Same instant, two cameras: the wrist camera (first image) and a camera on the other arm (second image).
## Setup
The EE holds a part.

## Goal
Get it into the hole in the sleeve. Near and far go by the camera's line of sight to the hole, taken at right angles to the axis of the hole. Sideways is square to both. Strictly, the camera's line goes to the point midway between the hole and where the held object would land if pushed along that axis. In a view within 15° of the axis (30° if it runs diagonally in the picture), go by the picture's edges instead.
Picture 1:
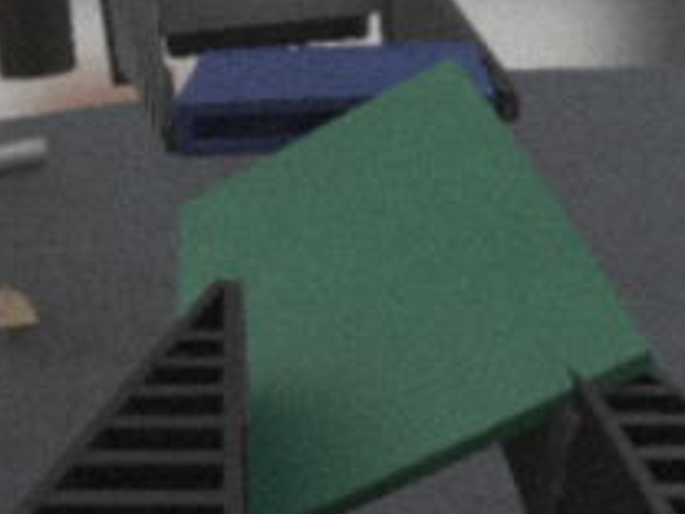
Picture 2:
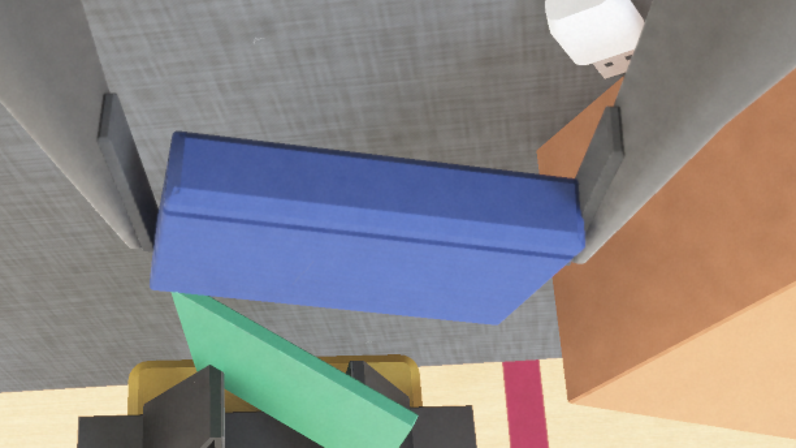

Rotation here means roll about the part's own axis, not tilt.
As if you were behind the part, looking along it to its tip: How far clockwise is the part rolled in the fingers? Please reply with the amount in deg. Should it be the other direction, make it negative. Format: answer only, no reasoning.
-32
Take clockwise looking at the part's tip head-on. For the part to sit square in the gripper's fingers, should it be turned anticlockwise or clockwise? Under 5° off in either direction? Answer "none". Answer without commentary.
anticlockwise
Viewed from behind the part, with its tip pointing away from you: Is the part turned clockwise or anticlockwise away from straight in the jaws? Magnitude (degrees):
32° anticlockwise
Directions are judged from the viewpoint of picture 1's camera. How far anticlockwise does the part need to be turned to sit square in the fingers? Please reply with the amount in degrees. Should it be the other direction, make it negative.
-32
